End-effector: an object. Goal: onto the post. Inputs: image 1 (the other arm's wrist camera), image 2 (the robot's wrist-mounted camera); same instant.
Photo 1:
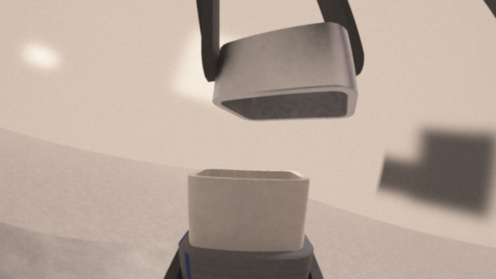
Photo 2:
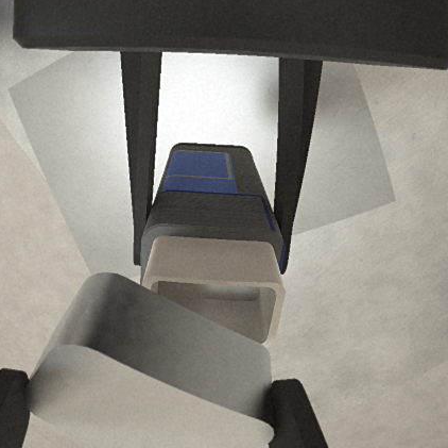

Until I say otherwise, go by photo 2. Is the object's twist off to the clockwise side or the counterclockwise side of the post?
clockwise
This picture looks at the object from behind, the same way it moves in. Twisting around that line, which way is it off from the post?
Clockwise.
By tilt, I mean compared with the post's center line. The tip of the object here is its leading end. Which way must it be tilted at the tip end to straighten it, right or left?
left
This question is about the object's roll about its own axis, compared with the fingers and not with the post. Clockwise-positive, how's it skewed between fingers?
+27.0°
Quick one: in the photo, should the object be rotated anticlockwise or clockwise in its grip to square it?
It should be rotated anticlockwise in its grip.
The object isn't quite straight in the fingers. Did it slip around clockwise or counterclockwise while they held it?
It slipped around clockwise, 27.0 degrees.
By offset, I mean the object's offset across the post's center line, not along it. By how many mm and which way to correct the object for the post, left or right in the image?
10.0 mm right
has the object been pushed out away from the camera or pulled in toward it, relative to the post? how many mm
pulled in toward the camera, 5.0 mm
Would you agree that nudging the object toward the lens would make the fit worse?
Yes
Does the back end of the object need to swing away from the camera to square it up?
No
